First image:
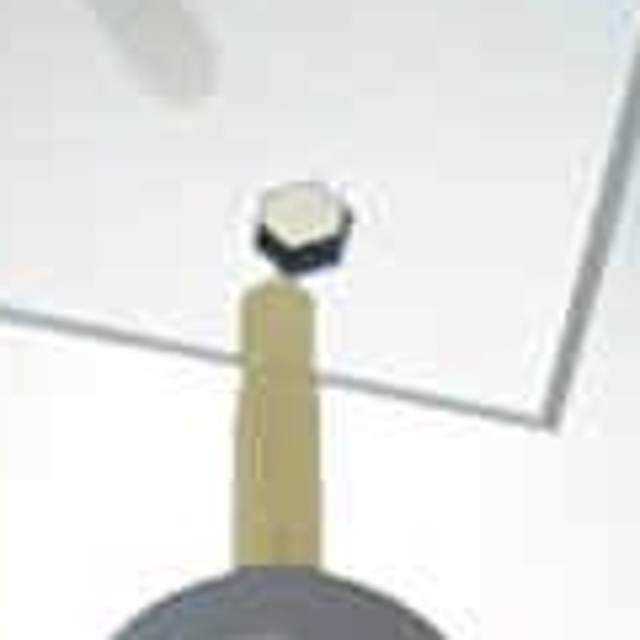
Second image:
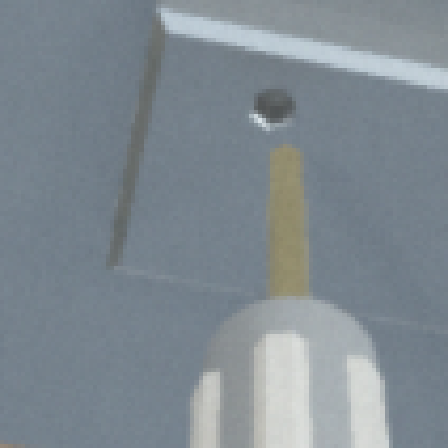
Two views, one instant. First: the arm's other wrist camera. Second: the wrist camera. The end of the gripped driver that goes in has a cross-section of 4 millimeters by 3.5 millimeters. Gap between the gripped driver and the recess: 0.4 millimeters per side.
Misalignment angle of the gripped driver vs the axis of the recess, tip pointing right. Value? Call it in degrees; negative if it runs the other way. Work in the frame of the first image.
+1.2
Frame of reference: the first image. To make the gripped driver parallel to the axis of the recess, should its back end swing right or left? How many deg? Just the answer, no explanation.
1.2° right
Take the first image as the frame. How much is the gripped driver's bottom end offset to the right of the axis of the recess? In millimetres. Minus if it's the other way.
-1.5
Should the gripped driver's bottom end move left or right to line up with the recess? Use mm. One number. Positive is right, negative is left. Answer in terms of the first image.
+1.5
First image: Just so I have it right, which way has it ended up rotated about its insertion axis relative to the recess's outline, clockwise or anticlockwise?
Anticlockwise
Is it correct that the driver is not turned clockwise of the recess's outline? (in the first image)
Yes
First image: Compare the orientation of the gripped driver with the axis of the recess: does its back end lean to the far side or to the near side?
Far side
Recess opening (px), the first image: x=303, y=231
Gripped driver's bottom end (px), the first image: x=277, y=311
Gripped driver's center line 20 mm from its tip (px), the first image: x=277, y=504
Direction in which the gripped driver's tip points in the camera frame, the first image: [0.00, -0.45, 0.89]
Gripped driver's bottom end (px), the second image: x=285, y=159
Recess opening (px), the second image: x=273, y=108
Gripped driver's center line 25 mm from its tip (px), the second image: x=288, y=279
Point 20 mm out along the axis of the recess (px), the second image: x=271, y=204
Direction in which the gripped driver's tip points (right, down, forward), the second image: [0.00, -0.60, 0.80]
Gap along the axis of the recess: 11.3 mm
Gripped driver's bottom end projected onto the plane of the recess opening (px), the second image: x=286, y=107
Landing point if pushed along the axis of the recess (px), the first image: x=273, y=234
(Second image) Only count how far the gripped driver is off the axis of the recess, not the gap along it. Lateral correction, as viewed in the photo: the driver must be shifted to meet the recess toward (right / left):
Left
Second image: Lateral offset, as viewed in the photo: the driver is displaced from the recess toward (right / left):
Right
